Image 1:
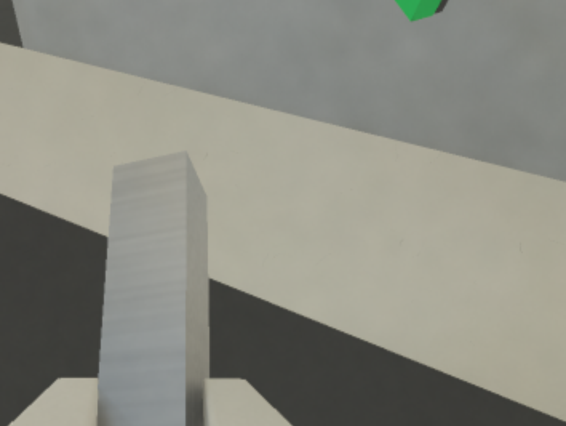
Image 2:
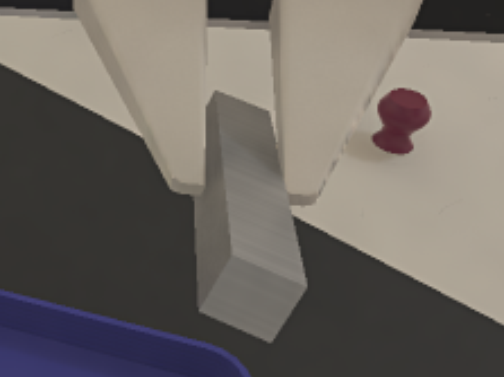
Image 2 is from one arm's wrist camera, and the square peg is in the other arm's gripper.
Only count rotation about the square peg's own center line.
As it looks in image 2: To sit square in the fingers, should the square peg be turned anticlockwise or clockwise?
anticlockwise

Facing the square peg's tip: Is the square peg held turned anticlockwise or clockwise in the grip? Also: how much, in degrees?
20 degrees clockwise

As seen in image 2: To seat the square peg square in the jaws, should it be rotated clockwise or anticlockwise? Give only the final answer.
anticlockwise
